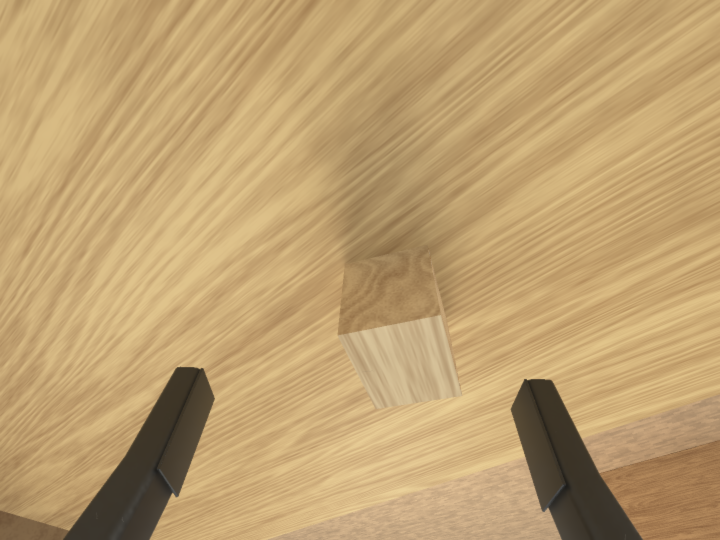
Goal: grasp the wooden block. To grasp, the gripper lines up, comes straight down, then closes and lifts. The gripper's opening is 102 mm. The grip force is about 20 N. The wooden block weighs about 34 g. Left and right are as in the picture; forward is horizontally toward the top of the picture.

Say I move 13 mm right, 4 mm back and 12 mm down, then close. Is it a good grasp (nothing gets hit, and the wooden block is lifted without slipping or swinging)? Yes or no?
Yes

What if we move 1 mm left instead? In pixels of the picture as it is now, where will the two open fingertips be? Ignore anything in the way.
(206, 383) and (513, 394)
